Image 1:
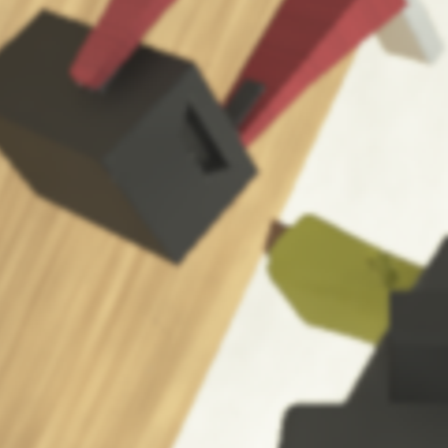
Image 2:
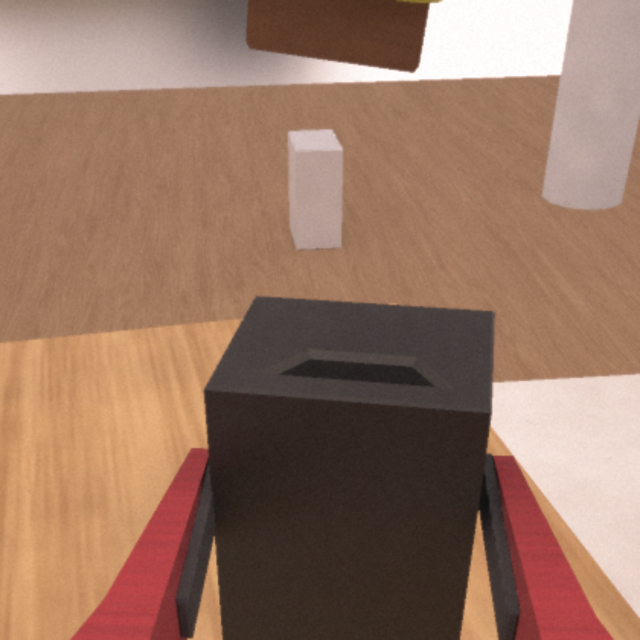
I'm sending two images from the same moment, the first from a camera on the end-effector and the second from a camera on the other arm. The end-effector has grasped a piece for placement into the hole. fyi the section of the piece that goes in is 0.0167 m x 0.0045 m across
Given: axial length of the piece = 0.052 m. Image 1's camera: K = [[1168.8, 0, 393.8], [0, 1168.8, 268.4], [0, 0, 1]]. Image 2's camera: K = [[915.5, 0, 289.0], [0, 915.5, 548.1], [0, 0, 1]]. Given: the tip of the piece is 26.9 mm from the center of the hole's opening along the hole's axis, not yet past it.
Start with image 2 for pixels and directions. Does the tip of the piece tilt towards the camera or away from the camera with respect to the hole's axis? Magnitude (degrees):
0°
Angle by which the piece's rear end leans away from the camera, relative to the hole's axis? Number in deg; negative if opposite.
0
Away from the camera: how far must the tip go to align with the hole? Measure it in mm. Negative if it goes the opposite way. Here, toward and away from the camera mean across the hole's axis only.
-11.7
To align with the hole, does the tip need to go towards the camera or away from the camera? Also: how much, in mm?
11.7 mm towards
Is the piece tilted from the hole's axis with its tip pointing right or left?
left
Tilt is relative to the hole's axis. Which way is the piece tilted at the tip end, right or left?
Left
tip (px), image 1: (285, 260)
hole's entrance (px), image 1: (204, 146)
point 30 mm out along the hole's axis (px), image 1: (331, 197)
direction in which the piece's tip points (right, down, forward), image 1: [-0.72, -0.27, 0.64]
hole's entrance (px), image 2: (357, 366)
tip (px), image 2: (334, 57)
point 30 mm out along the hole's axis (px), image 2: (370, 41)
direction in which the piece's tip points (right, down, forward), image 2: [-0.10, 0.78, 0.62]
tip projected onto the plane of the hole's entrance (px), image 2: (329, 319)
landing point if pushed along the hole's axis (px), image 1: (175, 209)
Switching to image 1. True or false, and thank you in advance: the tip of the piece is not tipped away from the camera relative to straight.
False
